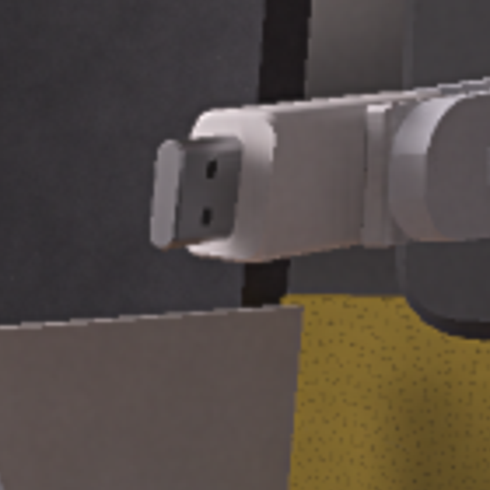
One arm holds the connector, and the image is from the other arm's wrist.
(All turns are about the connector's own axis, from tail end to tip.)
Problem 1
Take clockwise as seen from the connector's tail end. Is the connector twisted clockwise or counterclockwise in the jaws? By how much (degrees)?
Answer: counterclockwise, 6.4°
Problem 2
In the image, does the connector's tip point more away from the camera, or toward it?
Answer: toward
